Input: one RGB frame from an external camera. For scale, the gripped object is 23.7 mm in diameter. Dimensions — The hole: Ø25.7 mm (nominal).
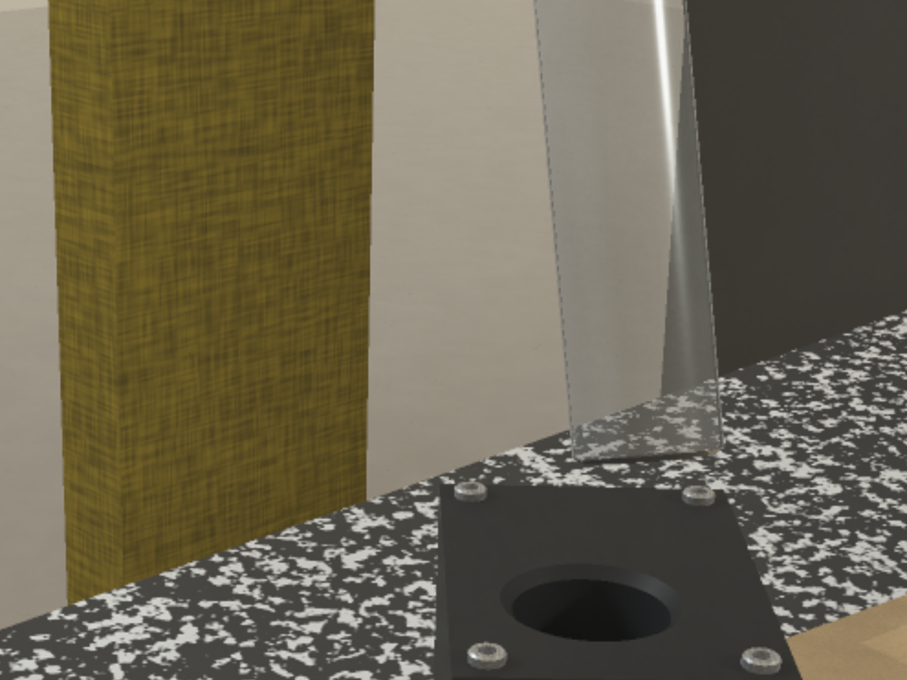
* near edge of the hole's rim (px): x=588, y=635
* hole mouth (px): x=591, y=601
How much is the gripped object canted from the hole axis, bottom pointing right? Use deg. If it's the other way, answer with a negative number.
8.3
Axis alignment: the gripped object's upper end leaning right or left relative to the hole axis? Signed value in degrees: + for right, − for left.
-8.3
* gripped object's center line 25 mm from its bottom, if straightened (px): x=658, y=305
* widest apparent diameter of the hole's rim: 159 px
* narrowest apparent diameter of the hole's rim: 67 px
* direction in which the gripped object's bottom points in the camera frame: [0.09, 1.00, 0.01]
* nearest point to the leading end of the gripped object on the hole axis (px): x=600, y=451
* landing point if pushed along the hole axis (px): x=638, y=608
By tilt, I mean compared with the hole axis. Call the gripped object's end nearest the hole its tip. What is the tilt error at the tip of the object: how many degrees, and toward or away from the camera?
17.2° toward the camera
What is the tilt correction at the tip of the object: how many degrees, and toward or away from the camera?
17.2° away from the camera
